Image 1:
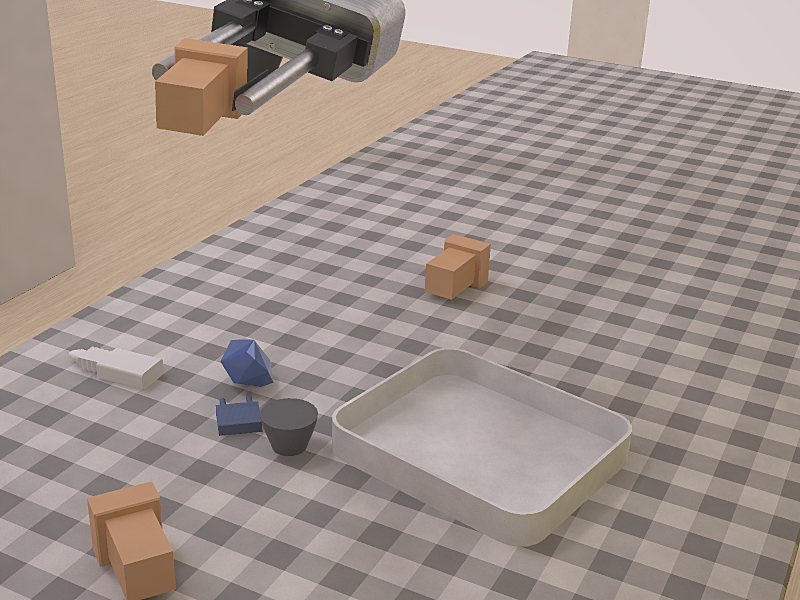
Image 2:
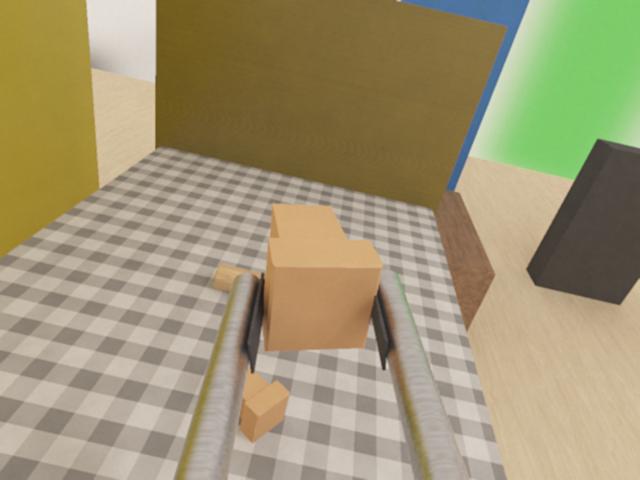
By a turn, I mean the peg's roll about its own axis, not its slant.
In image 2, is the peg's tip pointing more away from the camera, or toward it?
Away
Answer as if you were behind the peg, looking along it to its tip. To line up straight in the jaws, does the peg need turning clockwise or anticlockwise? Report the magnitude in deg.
Anticlockwise, 8 deg
